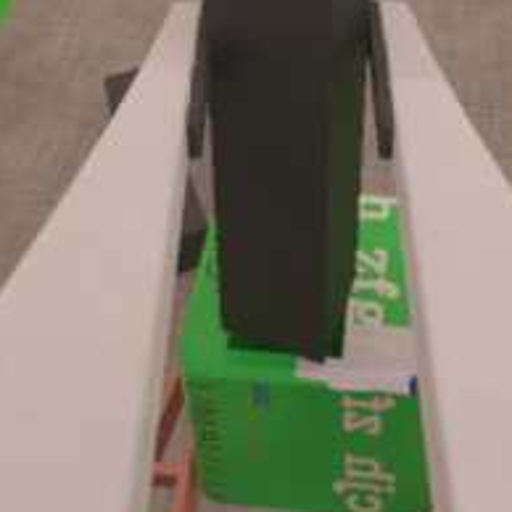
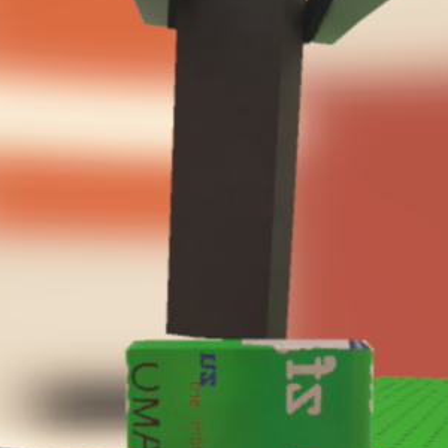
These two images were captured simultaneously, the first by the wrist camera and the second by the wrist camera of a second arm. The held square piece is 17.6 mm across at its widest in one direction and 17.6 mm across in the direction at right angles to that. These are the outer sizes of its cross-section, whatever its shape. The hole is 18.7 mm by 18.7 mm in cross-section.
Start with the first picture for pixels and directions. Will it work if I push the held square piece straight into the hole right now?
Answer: No. Swing the held square piece's tail end 3° to the left, pivoting on its tip. Turn it 13° anticlockwise, as seen from its tail end. Then guide it straight in.

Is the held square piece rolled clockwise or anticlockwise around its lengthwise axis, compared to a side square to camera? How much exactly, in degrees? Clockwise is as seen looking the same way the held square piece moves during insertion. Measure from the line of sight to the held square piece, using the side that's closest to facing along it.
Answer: 21° clockwise

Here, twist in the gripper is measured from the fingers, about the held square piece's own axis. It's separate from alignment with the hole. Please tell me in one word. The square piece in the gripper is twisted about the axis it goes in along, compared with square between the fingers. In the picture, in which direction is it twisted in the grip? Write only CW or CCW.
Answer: CW

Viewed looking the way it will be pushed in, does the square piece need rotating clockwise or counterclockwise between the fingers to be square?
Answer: counterclockwise
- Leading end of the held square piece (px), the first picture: (290, 302)
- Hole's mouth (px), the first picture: (291, 302)
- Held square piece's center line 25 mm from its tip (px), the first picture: (290, 194)
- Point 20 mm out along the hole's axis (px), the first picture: (285, 217)
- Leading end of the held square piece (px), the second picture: (228, 338)
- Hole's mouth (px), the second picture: (229, 342)
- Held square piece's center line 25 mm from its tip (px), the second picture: (235, 192)
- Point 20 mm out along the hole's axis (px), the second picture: (228, 226)
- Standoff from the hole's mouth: 1 mm
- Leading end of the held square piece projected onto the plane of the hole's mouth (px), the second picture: (228, 342)
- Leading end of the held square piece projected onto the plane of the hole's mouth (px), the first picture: (290, 304)
